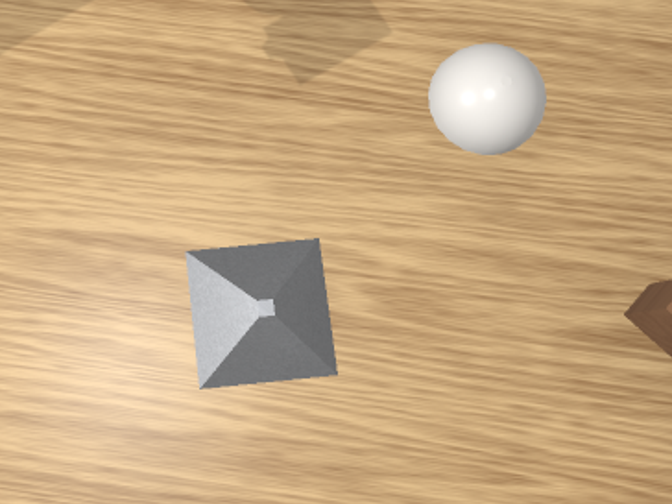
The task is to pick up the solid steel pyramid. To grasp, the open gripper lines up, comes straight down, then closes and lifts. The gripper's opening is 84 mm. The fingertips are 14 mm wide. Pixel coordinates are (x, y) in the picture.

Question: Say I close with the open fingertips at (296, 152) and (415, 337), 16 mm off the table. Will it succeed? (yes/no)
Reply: no
